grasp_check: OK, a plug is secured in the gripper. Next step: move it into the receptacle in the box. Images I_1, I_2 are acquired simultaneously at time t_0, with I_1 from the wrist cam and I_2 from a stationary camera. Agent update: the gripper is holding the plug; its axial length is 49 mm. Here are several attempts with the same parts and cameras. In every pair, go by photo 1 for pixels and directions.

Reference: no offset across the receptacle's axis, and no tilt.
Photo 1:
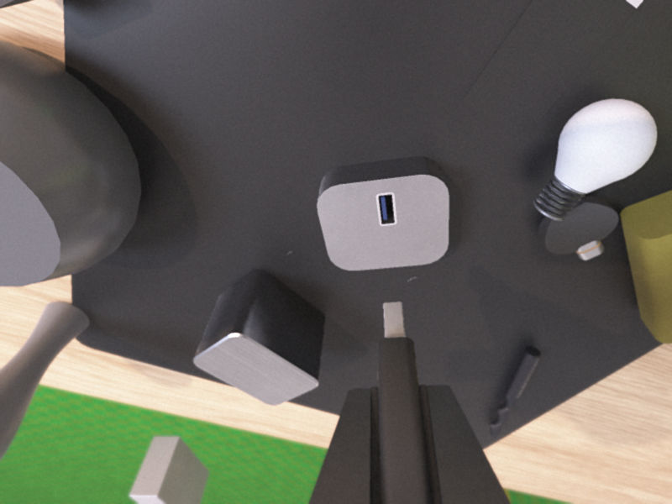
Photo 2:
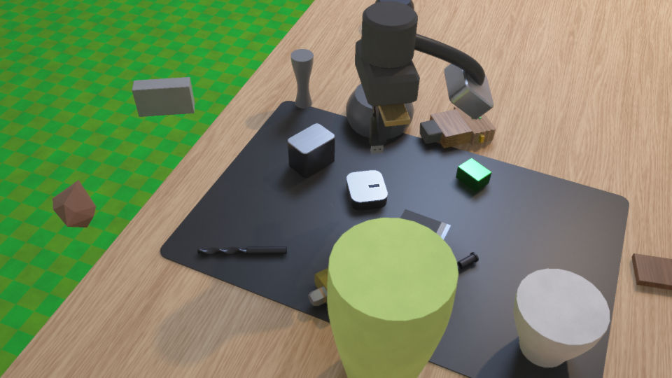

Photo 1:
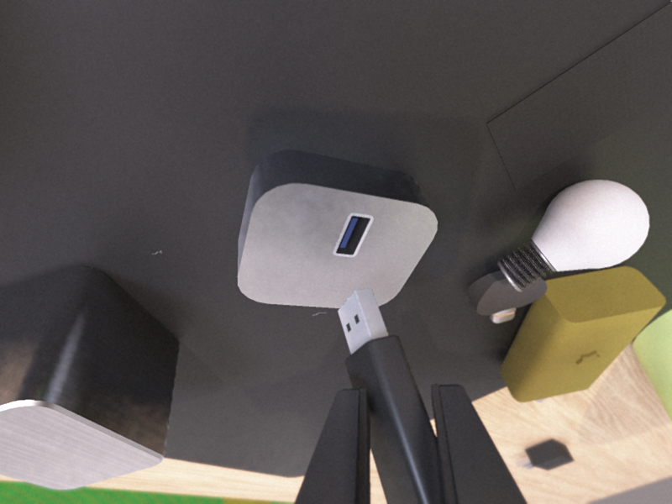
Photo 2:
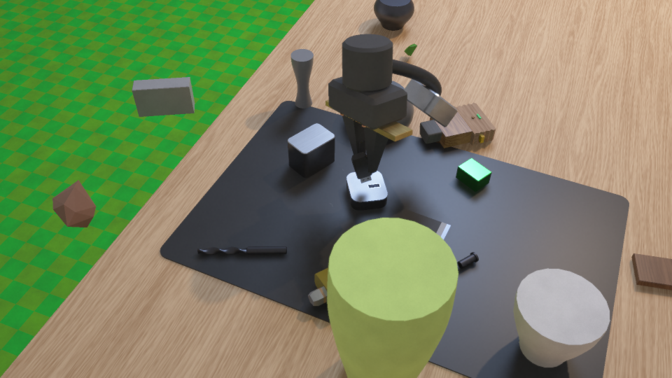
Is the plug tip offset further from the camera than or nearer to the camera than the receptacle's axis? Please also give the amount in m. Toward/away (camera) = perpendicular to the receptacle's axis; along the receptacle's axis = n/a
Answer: 0.0091 m further
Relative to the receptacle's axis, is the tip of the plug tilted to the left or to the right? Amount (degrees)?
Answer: 4° left
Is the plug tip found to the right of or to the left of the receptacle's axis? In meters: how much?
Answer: 0.0037 m left
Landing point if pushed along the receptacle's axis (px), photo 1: [345, 264]
